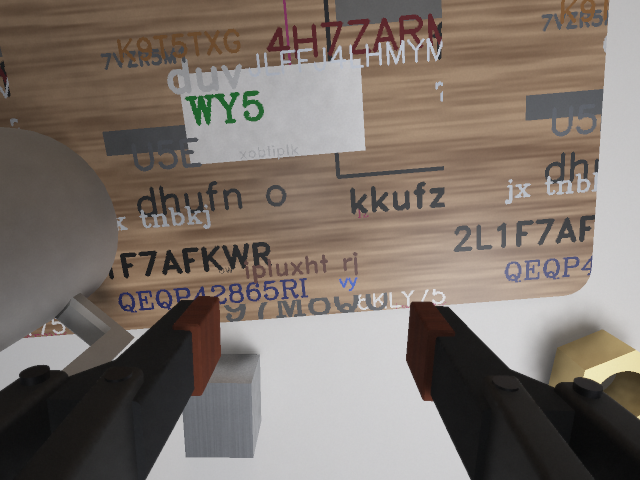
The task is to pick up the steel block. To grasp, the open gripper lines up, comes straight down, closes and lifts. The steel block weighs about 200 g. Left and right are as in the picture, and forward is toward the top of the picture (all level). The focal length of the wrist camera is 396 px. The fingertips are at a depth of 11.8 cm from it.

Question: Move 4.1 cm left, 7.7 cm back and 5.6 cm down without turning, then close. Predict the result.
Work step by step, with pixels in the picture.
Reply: Open fingertips: (172, 426) and (289, 428)
Their height above the table: 0.6 cm
Way in: clear.
The fingers overlap it by 1.8 cm from their tips.
Width at the pads: 2.8 cm
Once gripped, the pads press on it head-on.
Weight: about 200 g
Center of mass: (224, 403), 1.6 cm horizontally from the middle of where it's gripped
The pads can hold that.
Answer: It's held firmly, and lifts cleanly.

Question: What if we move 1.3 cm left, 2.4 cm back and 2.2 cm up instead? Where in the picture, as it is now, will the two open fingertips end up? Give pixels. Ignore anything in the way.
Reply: (153, 448) and (370, 453)
